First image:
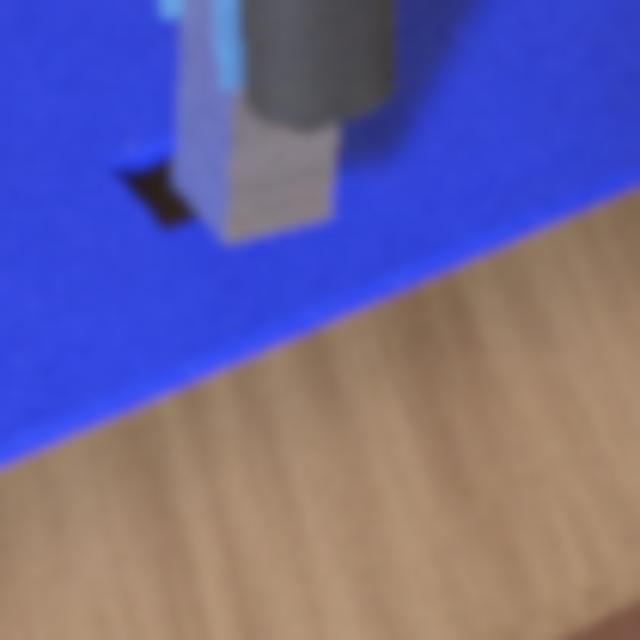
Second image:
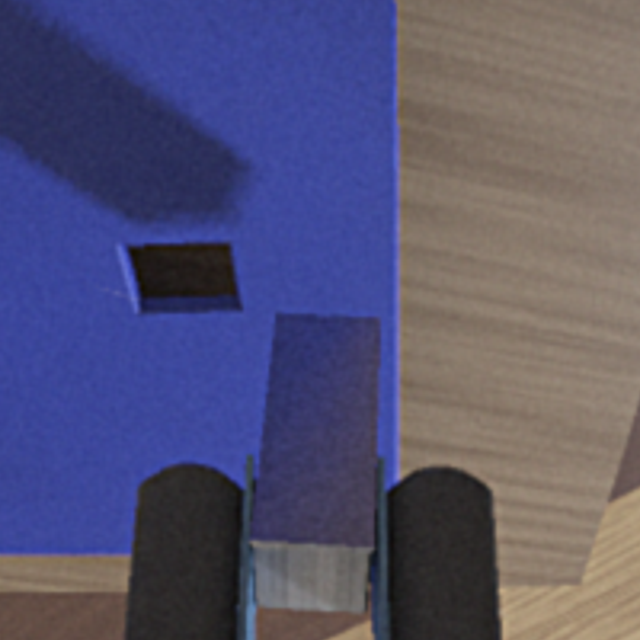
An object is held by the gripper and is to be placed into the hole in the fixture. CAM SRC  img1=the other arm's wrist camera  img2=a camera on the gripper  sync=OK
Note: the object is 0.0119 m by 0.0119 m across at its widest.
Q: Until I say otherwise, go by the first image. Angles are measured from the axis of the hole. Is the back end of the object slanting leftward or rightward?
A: It slants rightward.
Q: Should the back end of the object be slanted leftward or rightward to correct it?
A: It should be slanted leftward.
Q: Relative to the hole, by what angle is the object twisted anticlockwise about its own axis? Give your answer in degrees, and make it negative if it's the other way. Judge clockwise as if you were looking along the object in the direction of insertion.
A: -4
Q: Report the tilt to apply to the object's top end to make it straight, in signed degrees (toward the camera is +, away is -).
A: +6°
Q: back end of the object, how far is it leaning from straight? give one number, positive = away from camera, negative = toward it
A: +6°
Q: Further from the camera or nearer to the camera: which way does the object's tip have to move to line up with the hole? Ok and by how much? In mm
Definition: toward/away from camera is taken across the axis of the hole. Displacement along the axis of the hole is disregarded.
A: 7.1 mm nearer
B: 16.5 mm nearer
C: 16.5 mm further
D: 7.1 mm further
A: C
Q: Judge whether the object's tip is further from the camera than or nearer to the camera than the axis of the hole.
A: nearer
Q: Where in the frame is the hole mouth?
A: (189, 175)
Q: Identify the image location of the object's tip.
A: (251, 204)
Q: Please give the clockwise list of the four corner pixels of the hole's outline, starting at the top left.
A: (109, 164), (212, 123), (271, 186), (166, 230)
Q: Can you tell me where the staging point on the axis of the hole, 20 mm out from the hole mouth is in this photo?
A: (177, 28)
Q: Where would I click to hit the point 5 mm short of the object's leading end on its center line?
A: (254, 163)
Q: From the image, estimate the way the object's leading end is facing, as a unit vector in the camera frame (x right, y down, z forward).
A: [-0.08, 0.83, 0.55]
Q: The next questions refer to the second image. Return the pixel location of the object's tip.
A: (327, 348)
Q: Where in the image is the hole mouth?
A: (181, 279)
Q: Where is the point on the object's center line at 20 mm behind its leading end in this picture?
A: (317, 486)
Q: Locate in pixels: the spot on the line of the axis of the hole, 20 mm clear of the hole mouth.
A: (168, 420)
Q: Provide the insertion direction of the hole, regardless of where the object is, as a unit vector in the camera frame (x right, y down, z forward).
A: [0.02, -0.84, 0.55]
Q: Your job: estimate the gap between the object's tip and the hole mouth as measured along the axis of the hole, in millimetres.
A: 9.4
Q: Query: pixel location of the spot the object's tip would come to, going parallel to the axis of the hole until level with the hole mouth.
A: (328, 284)
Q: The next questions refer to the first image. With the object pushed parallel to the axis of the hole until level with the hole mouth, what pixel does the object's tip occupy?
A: (256, 273)
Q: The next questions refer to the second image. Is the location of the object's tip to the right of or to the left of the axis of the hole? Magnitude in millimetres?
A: 17.7 mm right
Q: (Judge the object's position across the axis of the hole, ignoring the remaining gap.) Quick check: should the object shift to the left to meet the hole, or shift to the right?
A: It should shift to the left.
